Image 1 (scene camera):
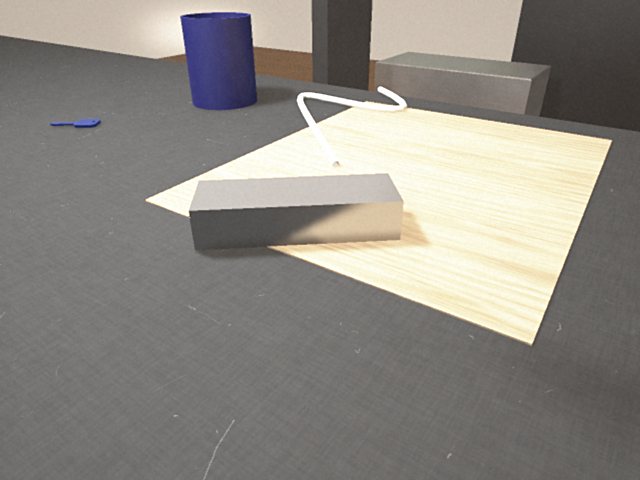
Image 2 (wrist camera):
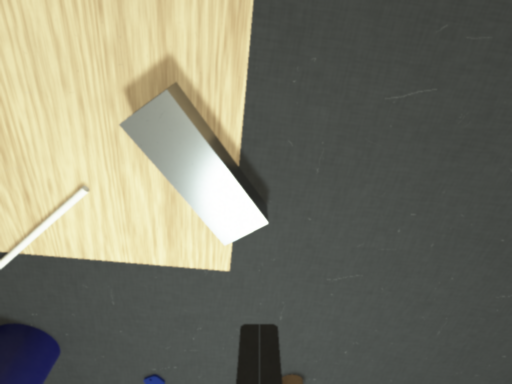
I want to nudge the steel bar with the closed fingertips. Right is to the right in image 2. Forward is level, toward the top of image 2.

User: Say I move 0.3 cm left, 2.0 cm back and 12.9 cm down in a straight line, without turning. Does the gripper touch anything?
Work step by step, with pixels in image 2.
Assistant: Path of the gripper's tip: (259, 328) to (254, 197)
Height above the table: 16.8 cm to 3.9 cm
Nothing is in the way.
Answer: No
